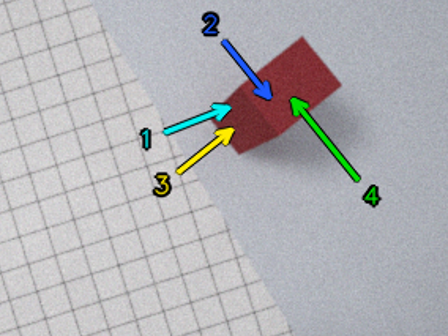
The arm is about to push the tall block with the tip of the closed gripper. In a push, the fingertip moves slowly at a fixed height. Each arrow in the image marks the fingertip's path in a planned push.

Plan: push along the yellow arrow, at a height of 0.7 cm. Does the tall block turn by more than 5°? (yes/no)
no
